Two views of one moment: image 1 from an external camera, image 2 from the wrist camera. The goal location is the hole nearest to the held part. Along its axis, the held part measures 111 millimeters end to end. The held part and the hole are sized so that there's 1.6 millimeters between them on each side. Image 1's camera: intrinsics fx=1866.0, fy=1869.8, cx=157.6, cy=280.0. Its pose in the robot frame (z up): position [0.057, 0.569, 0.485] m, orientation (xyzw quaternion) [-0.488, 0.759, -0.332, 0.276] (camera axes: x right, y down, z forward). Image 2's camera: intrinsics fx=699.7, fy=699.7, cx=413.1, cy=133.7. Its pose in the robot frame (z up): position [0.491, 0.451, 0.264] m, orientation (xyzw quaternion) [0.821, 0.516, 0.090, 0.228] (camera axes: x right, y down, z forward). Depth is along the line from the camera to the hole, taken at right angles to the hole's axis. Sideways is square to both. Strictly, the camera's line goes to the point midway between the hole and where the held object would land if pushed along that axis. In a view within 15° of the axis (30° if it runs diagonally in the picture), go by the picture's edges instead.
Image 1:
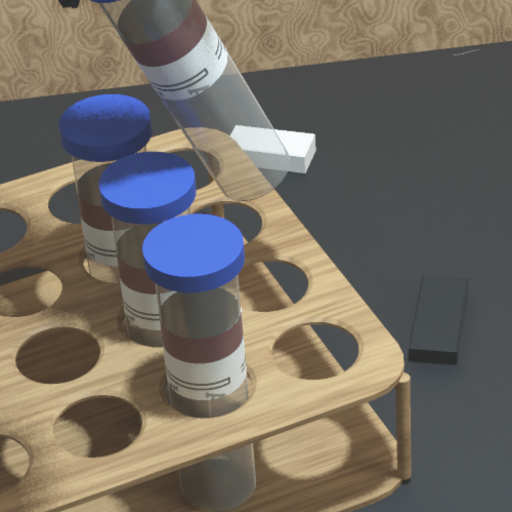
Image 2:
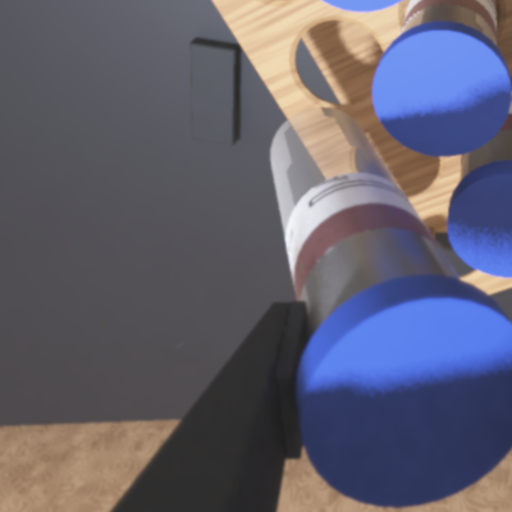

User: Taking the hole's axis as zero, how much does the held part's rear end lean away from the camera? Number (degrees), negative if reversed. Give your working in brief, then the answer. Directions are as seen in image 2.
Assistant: Tip at x=319, y=153
50 mm back along its center line: x=348, y=224
If it were straight, that would be at x=272, y=265
The difference has a component of 55.7 px towards the camera
At about 3.66 px/mm, that's 55.7 / 3.66 = 15.2 mm
Its rear end leans asin(15.2 / 50) = 18° that way, so its tip points away from the camera
Answer: -18
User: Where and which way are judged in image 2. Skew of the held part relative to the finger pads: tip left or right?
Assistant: left
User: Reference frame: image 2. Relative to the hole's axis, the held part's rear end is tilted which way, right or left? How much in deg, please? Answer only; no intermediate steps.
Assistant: right, 13 degrees
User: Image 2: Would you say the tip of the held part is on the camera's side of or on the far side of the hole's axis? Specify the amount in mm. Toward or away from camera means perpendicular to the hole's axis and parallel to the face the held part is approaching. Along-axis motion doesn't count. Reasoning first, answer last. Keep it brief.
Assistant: Image 2: tip at x=319, y=153, hole at x=339, y=65
Image 1: tip at x=255, y=172, hole at x=266, y=282
Let g be the gap along the axis, d the offset away from image 2's camera, and s the offset to the right in image 2
s ≈ 5.3 mm
In image 2 it looks 24.6 mm out along the axis: 0.42 g + 0.91 d - 0.02 s = 24.6
In image 1 it looks 39.1 mm out along the axis: 0.77 g + 0.55 d + 0.31 s = 39.1
Solving: g = 43.6 mm, d = 7.0 mm
Answer: far side, 7.0 mm
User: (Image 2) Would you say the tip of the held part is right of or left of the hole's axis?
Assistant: right
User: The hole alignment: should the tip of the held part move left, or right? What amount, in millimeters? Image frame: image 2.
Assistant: left, 5.3 mm
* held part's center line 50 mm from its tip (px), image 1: x=196, y=79
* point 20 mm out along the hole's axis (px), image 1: x=263, y=239
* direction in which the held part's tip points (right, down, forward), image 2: [-0.25, -0.28, 0.93]
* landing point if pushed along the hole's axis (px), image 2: x=346, y=90
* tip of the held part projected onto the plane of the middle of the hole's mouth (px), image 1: x=262, y=267
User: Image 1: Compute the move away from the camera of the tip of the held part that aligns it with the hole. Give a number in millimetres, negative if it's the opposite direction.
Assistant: -9.0
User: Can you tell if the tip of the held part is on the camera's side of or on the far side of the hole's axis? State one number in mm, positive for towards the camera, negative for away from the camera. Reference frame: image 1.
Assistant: -9.0
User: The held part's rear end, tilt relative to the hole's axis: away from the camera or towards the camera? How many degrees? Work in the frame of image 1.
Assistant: towards, 9 degrees
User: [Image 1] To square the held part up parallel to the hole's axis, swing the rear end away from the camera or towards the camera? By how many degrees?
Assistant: away, 9 degrees
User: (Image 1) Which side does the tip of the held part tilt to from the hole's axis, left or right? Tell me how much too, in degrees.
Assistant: right, 20 degrees
